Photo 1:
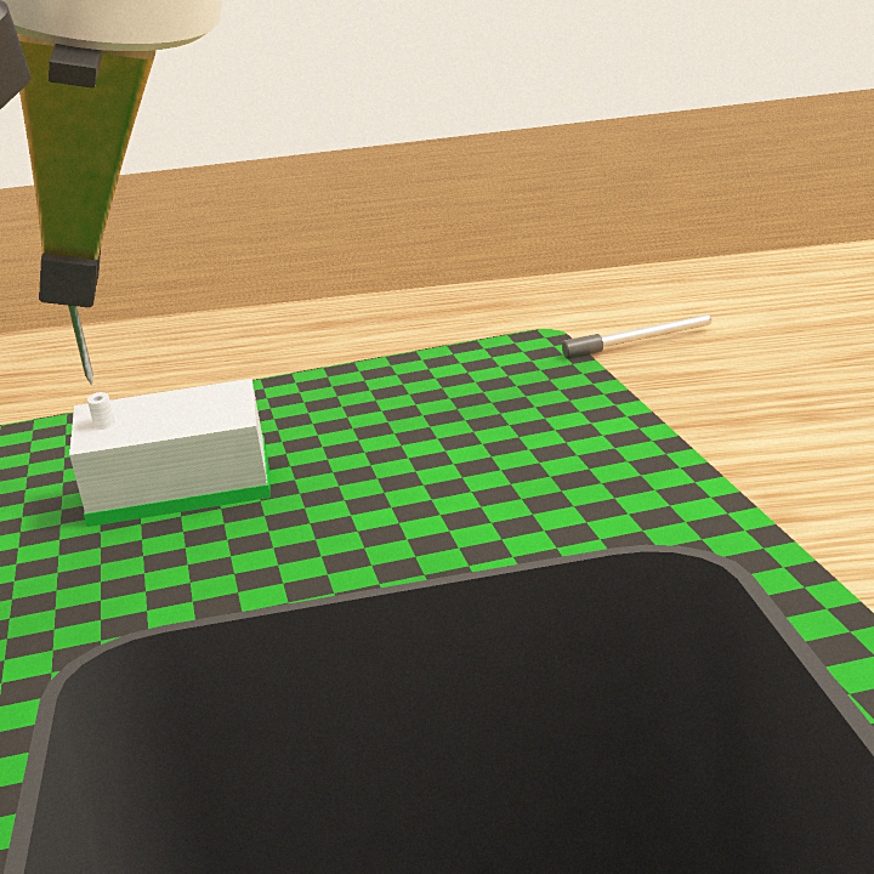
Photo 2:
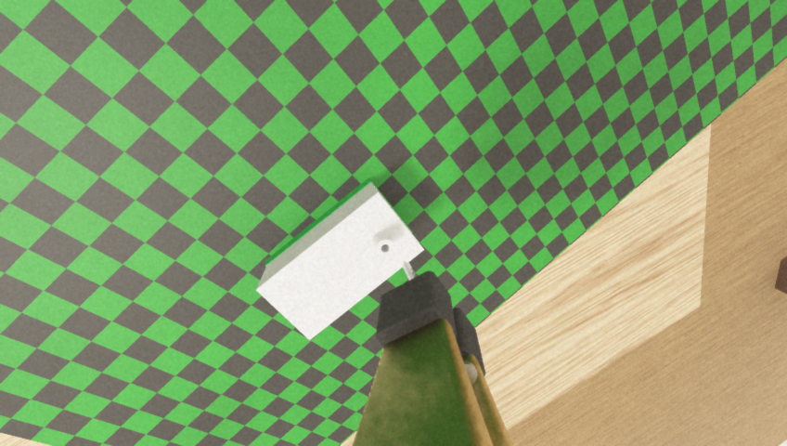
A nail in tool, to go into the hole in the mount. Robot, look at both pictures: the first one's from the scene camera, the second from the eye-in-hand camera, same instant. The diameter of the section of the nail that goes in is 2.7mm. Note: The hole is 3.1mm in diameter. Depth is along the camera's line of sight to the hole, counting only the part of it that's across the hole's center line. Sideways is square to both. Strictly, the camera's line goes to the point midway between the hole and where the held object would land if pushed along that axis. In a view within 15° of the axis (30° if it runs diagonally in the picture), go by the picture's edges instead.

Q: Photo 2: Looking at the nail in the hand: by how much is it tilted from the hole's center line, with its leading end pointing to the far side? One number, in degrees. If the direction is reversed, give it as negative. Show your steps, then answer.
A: If it were straight, the nail would be seen about 26° from end-on
It's seen about 26° from end-on
Its tail end leans 26 - 26 = 0°
Answer: 0
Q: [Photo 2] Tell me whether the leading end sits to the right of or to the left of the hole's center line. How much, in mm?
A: Right, 4.1 mm
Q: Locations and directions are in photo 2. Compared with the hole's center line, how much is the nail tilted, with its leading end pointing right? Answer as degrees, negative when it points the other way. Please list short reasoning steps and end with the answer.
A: Leading end at (404, 261)
10 mm back along its center line: (410, 272)
If it were straight, that would be at (410, 272)
The difference has a component of 0.1 px left
At about 2.97 px/mm, that's 0.1 / 2.97 = 0.0 mm
Its tail end leans asin(0.0 / 10) = 0° that way
Answer: 0
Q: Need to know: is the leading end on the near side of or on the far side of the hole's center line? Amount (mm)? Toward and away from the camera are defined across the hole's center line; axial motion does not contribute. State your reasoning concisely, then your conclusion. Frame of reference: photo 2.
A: Photo 2: leading end at (404, 261), hole at (385, 248)
Photo 1: leading end at (91, 385), hole at (97, 397)
Let g be the gap along the axis, d the offset away from photo 2's camera, and s the offset to the right in photo 2
s ≈ 4.1 mm
In photo 2 it looks 6.9 mm out along the axis: 0.38 g + 0.92 d - 0.04 s = 6.9
In photo 1 it looks 4.4 mm out along the axis: 0.87 g + 0.46 d + 0.19 s = 4.4
Solving: g = 0.1 mm, d = 7.6 mm
Answer: Far side, 7.6 mm
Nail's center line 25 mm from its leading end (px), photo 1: (75, 316)
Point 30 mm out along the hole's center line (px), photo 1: (77, 314)
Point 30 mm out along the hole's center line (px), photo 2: (401, 286)
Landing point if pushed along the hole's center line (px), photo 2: (404, 261)
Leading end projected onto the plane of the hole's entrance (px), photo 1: (91, 385)
